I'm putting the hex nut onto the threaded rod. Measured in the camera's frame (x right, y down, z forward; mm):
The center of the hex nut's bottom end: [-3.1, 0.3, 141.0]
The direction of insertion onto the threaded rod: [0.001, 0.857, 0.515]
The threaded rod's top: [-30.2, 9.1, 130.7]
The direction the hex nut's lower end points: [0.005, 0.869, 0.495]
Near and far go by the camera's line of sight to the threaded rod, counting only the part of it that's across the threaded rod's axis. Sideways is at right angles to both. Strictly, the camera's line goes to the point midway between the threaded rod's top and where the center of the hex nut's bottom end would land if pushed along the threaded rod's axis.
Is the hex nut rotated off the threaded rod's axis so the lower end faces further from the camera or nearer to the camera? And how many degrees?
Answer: nearer, 1°

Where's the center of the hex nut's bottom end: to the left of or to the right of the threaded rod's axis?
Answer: right

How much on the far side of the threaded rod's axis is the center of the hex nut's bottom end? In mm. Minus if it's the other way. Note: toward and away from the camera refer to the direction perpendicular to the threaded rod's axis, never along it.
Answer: 9.3
